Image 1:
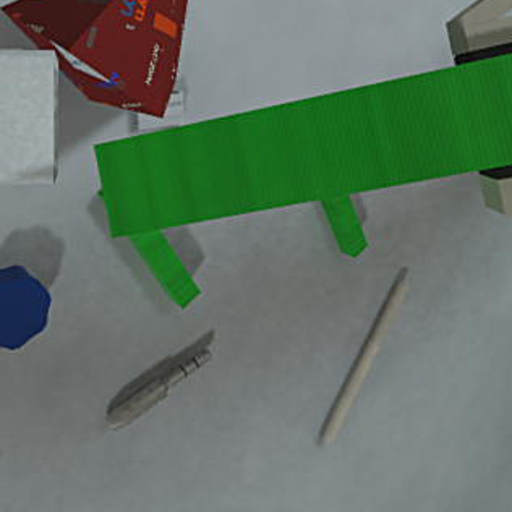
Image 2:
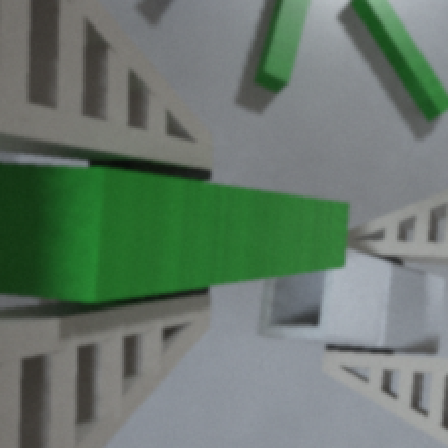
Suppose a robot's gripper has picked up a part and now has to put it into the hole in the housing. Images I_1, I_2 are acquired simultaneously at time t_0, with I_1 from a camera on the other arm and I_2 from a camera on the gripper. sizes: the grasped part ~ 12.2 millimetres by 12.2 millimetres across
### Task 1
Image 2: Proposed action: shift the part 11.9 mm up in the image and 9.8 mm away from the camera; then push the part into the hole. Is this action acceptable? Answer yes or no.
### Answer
No. That move goes the wrong way. Swing the part's back end 7.2° up in the image and 25.8° away from the camera, pivoting on its tip. Roll it 3.3° counterclockwise, as seen from its back end. Shift the part 11.9 mm down in the image and 9.8 mm away from the camera. Then slide it straight in.

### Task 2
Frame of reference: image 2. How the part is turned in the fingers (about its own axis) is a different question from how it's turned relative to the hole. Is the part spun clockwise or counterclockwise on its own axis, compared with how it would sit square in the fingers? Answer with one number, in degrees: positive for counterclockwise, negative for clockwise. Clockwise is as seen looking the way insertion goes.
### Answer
-3.4
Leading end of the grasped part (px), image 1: (119, 186)
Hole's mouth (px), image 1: (56, 117)
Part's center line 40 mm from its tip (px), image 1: (414, 127)
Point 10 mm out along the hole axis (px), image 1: (121, 117)
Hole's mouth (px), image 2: (296, 290)
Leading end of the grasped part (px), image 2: (316, 232)
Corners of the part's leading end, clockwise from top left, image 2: (287, 198), (350, 202), (345, 267), (282, 262)
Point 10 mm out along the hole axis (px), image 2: (258, 283)
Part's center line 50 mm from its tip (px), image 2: (175, 231)
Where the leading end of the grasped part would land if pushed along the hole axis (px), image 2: (347, 242)
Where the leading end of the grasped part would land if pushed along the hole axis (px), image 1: (52, 188)

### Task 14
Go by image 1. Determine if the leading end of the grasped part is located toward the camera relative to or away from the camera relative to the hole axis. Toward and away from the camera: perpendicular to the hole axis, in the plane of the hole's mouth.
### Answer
Toward

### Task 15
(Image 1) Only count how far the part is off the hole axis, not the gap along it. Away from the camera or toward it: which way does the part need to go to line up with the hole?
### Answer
away
